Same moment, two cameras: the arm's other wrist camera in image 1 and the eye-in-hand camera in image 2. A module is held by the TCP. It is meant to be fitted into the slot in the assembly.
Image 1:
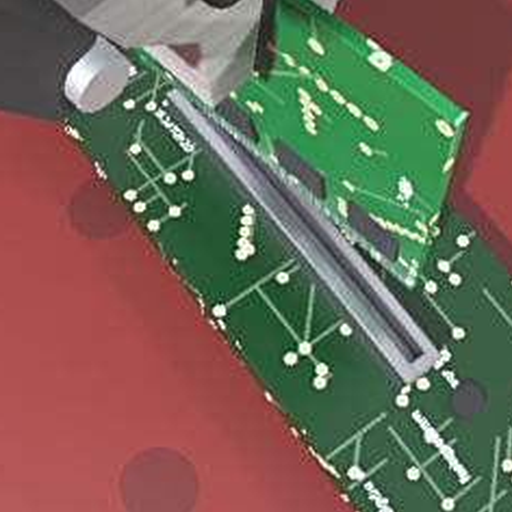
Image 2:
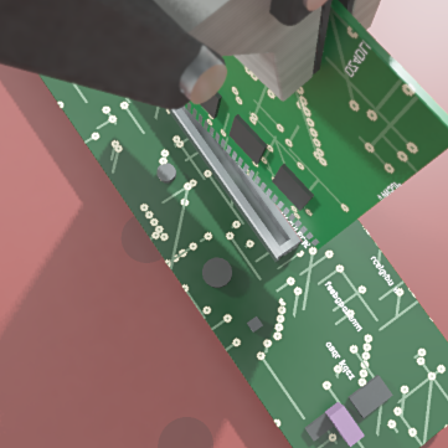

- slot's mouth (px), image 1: [297, 212]
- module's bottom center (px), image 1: [269, 160]
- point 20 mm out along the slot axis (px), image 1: [305, 156]
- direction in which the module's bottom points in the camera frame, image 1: [0.21, 0.20, 0.96]
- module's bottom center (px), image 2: [229, 151]
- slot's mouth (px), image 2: [211, 139]
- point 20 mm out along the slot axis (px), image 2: [207, 106]
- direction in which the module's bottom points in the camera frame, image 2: [-0.22, 0.26, 0.94]
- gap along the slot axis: 8 mm
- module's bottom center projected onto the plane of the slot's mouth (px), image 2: [230, 162]
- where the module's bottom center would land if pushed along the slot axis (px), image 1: [268, 183]

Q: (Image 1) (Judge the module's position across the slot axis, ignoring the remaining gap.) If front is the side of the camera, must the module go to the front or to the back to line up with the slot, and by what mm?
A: To the front, 5 mm.

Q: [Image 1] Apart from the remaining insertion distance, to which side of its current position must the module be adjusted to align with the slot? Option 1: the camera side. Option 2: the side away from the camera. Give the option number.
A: 1

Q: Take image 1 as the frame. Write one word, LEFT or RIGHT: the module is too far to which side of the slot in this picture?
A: LEFT

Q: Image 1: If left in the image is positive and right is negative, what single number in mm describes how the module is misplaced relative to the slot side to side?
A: +6 mm

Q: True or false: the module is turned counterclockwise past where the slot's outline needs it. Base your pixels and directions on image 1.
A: True

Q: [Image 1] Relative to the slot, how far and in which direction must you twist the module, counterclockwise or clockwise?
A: Twist it 8° clockwise.

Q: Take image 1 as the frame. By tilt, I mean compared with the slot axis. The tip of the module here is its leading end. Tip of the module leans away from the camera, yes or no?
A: Yes

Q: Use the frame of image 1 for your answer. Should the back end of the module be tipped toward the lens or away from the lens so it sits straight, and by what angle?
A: Away from the lens, 7°

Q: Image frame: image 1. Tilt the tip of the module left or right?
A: Left

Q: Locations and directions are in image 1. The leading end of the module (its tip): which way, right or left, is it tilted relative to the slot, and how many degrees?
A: Right, 8°

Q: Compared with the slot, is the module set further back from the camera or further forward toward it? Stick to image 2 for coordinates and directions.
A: Further forward

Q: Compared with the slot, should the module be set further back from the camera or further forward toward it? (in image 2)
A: Further back
